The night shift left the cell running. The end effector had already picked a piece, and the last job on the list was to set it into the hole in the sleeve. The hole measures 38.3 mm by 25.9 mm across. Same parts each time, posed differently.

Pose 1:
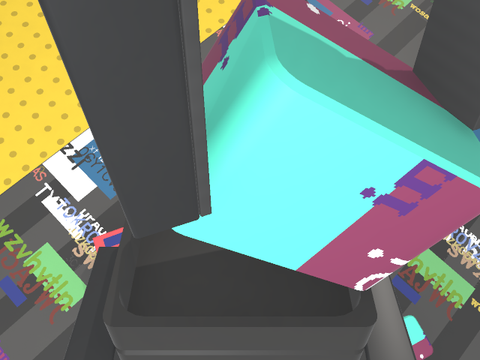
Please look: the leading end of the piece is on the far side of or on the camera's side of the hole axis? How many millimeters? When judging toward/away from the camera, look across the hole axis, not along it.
0.6 mm to the far side
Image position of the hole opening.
[239, 247]

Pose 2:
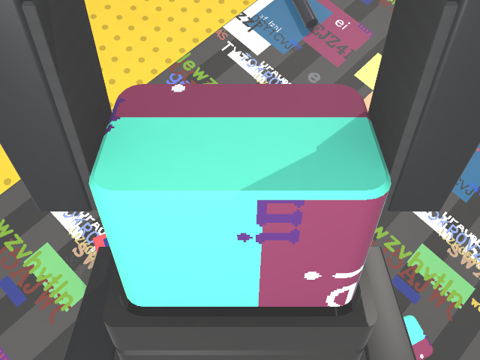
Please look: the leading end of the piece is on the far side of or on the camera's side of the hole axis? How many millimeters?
0.0 mm
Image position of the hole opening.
[239, 247]

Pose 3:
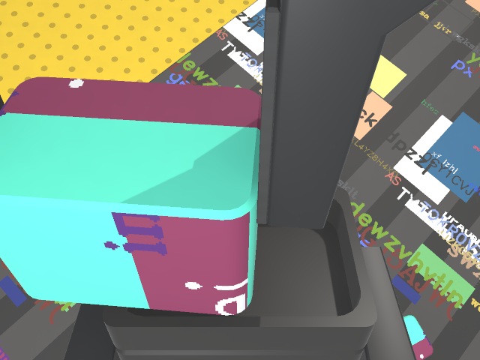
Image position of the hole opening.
[239, 247]

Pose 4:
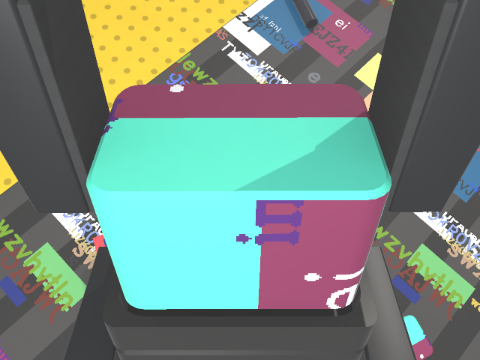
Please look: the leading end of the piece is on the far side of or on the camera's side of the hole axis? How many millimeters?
0.6 mm to the camera's side
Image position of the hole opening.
[239, 247]

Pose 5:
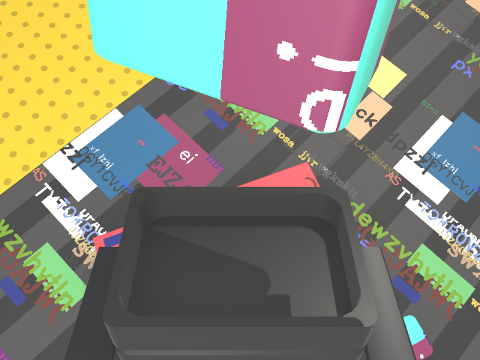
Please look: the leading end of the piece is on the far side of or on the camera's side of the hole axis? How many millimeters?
11.0 mm to the far side
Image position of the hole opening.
[239, 247]

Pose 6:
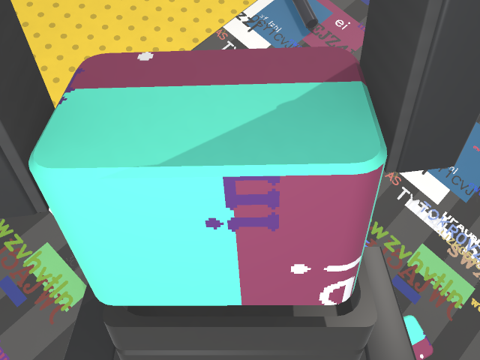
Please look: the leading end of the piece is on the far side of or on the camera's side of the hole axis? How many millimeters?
4.2 mm to the camera's side
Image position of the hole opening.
[239, 247]

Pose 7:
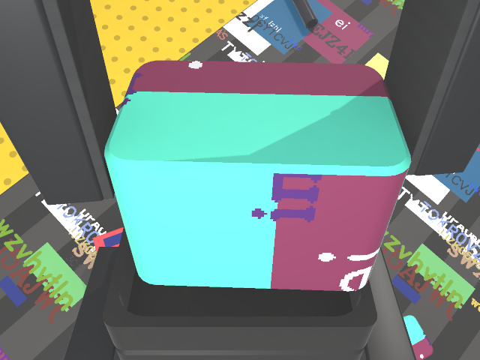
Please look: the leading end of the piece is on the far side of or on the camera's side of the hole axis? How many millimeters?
1.6 mm to the far side
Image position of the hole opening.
[239, 247]

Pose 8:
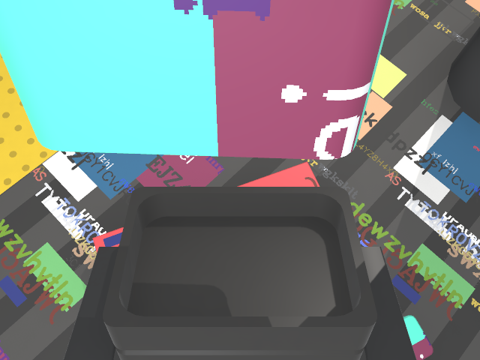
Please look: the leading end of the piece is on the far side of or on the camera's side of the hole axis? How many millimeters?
1.6 mm to the far side
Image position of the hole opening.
[239, 247]
